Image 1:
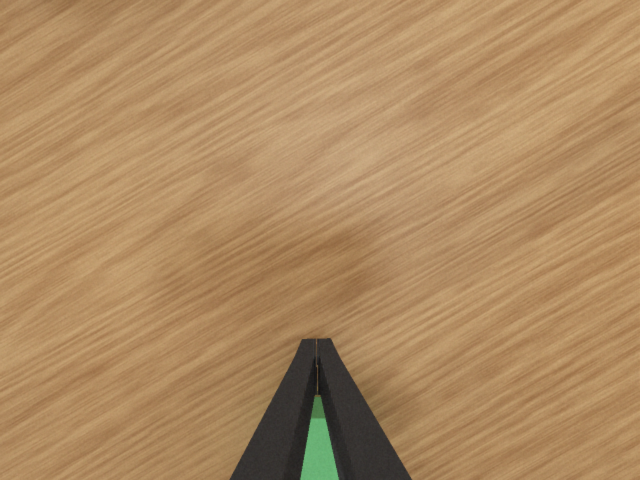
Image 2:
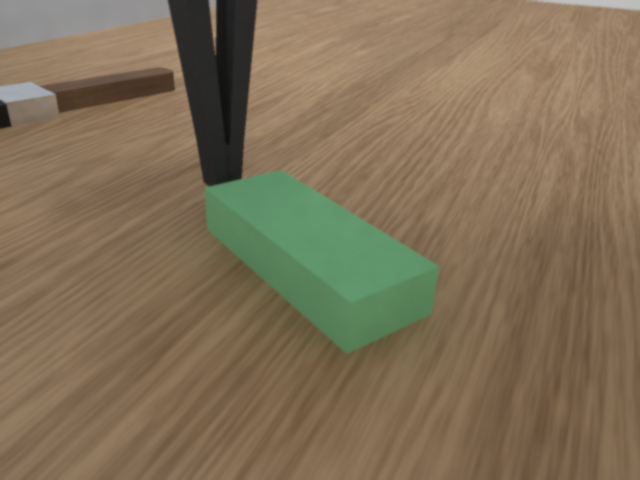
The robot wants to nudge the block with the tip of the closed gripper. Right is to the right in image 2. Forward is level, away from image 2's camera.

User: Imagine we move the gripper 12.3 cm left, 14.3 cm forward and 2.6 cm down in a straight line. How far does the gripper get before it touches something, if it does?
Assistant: About 5.5 cm
